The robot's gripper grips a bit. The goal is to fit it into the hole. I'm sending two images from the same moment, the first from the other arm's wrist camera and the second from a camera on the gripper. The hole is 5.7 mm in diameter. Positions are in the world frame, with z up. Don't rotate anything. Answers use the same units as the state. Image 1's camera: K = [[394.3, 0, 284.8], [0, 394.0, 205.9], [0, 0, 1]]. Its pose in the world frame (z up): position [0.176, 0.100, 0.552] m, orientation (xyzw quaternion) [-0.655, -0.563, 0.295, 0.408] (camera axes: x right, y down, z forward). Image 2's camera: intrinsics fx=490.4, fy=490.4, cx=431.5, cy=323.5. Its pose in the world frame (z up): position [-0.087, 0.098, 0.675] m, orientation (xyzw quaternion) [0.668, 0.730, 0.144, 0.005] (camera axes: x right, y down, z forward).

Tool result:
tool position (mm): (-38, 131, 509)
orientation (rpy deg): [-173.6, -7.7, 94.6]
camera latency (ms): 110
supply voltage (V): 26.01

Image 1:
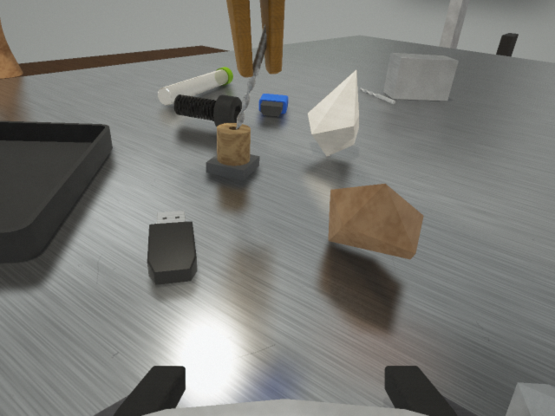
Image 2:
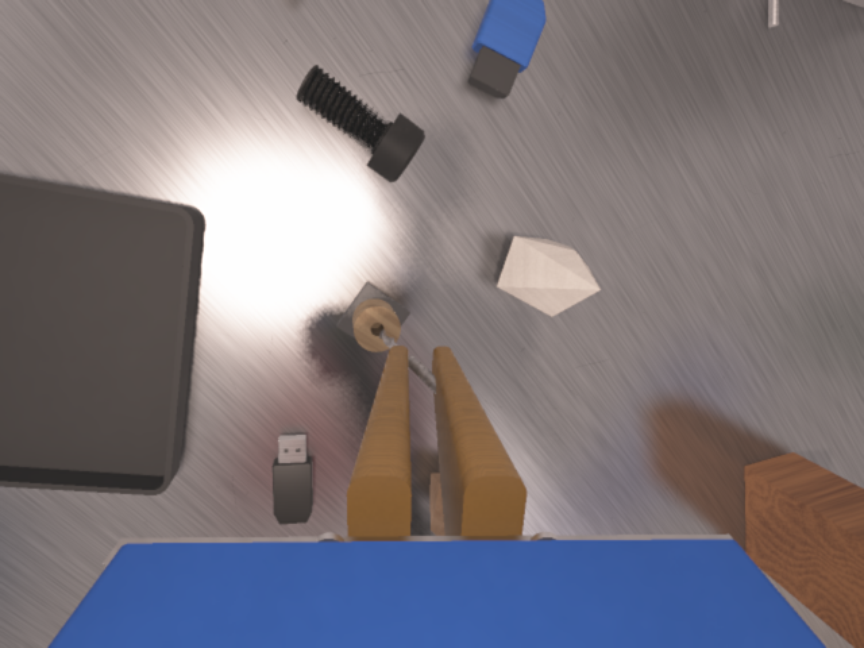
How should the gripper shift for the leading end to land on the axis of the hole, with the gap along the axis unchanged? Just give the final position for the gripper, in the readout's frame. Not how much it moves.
(-40, 129, 509)
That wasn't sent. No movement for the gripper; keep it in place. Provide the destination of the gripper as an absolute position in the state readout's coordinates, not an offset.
(-38, 131, 509)
